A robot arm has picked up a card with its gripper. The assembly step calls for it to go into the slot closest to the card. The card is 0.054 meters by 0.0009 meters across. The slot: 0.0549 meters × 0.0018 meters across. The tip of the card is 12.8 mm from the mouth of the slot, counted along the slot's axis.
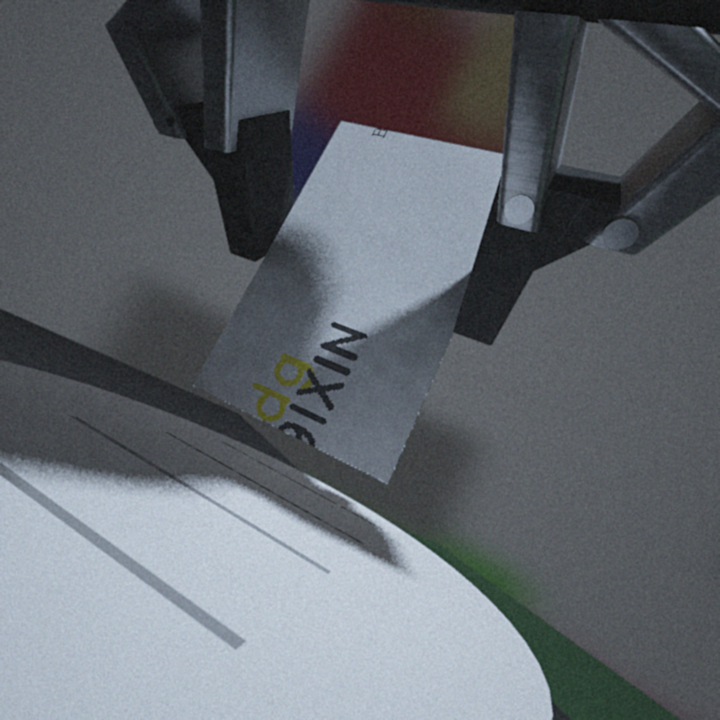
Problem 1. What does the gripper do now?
It's lined up and straight, so slide it straight in.
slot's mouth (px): (255, 482)
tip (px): (281, 430)
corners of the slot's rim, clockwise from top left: (165, 432), (170, 433), (362, 542), (360, 543)
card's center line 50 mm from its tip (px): (372, 250)
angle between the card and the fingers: 55°
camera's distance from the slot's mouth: 9.5 cm
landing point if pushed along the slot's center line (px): (255, 482)
